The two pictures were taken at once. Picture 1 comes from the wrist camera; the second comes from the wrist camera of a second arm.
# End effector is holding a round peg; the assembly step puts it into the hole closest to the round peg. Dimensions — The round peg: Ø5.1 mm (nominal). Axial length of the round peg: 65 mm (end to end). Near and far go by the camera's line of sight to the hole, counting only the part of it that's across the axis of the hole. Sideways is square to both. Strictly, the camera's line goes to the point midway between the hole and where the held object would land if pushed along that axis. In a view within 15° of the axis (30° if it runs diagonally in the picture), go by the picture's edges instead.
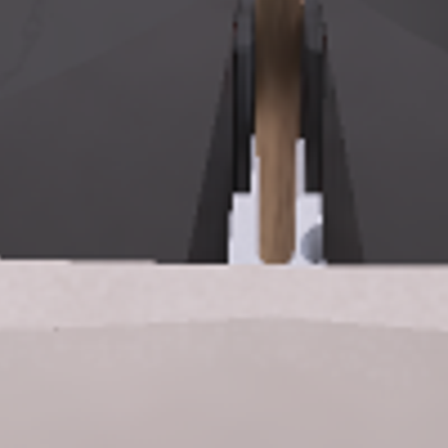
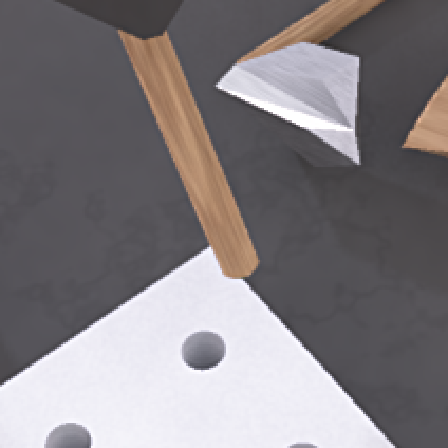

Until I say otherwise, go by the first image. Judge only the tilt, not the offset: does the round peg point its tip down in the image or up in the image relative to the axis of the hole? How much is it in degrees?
20 degrees down
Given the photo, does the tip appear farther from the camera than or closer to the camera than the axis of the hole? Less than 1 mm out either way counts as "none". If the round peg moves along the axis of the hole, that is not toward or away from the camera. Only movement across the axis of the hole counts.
closer
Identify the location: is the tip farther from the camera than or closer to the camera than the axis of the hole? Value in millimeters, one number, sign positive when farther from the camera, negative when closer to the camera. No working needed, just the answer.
-6
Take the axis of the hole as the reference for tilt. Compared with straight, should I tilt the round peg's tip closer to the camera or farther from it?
Closer to the camera.
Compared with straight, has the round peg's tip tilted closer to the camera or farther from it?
Farther from the camera.
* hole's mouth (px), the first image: (319, 243)
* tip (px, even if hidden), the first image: (275, 253)
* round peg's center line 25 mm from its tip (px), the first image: (277, 160)
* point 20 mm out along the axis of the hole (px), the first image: (264, 186)
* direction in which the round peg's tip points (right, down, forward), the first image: [0.08, 0.60, 0.80]
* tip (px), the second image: (241, 269)
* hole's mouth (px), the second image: (203, 350)
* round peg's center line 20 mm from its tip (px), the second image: (189, 143)
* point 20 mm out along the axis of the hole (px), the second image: (181, 275)
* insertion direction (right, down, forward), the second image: [0.01, 0.42, 0.91]
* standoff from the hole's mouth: 15 mm
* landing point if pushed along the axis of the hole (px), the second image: (253, 327)
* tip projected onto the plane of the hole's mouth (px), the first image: (318, 293)
